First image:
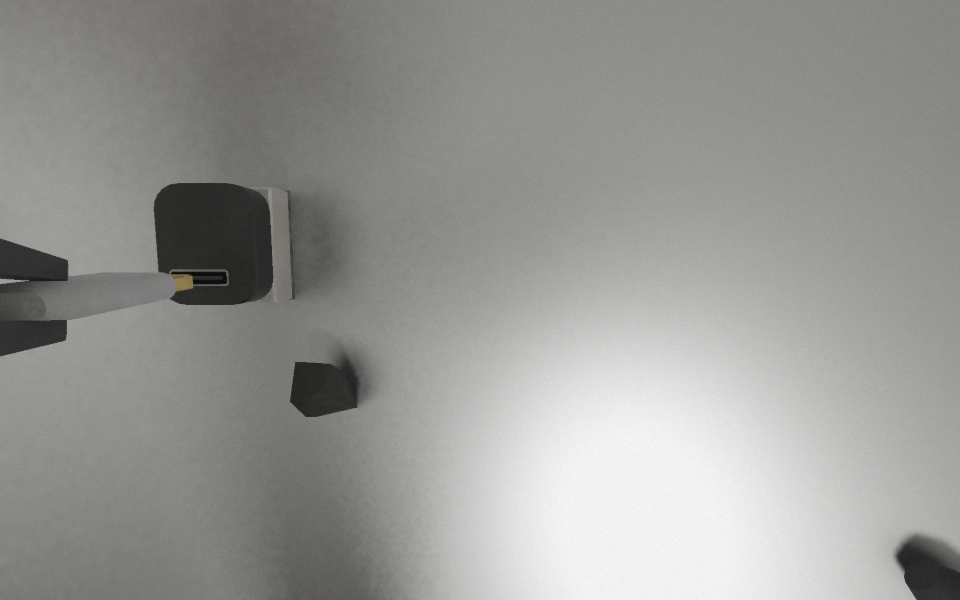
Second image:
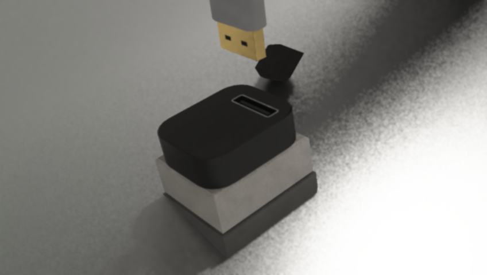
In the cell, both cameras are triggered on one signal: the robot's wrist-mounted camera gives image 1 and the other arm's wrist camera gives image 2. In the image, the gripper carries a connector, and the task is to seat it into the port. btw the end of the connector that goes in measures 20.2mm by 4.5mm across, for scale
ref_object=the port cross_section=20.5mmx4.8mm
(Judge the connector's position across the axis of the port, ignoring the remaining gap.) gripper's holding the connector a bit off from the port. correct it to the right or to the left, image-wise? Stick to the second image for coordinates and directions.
to the right
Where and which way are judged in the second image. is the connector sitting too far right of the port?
no
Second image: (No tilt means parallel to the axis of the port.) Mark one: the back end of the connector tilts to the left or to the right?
right
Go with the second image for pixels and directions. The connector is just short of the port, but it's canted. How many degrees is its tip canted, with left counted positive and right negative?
+2°
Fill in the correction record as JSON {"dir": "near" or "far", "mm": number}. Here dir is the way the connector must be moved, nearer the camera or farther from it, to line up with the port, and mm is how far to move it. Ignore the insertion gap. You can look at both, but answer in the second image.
{"dir": "near", "mm": 0.8}
